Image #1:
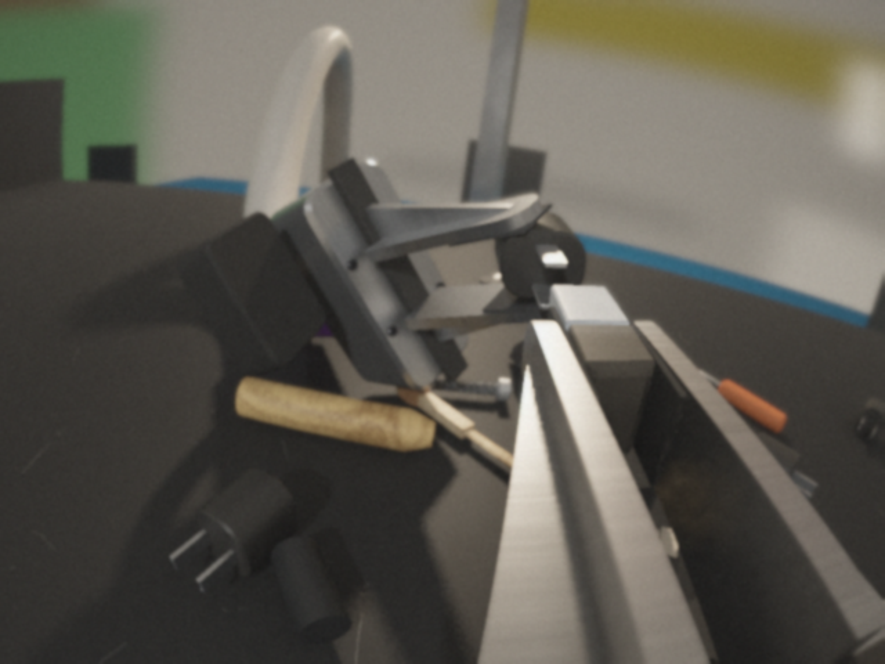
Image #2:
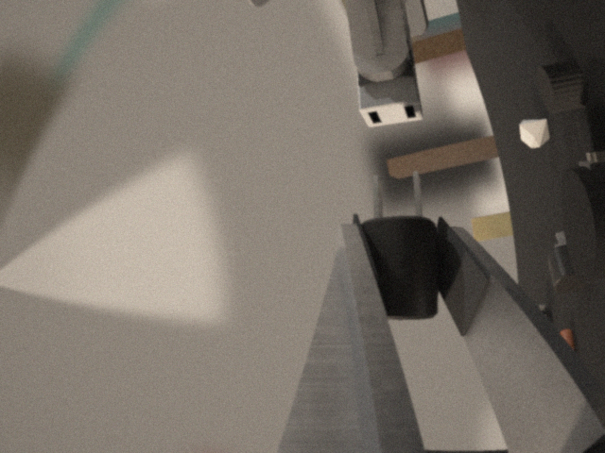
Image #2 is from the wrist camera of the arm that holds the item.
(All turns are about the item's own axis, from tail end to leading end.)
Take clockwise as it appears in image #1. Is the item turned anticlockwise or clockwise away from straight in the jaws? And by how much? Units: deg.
clockwise, 27 degrees
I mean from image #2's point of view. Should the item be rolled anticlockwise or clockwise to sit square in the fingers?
clockwise
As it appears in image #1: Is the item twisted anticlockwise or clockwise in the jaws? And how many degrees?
clockwise, 27 degrees
